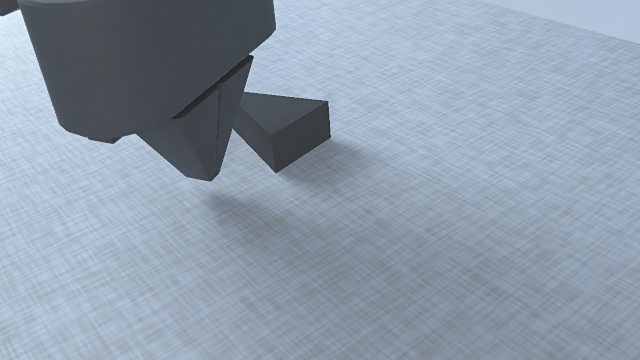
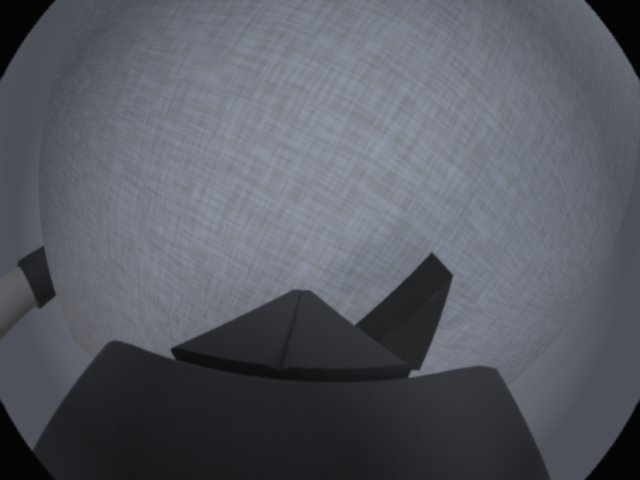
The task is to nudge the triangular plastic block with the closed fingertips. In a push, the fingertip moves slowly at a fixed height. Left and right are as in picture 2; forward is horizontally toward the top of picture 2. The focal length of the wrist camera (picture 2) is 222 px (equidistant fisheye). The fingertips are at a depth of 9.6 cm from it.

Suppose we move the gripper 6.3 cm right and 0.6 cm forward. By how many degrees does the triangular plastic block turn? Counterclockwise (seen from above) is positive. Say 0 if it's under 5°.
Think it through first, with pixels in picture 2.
The push goes from (302, 301) to (437, 287).
In picture 2, it goes mostly right.
The center of mass is at (401, 328). Projected to the push's height, it's at (399, 323).
The push's line passes above the center of mass.
Pushing right, above the center of mass, turns it clockwise.
Answer: -38
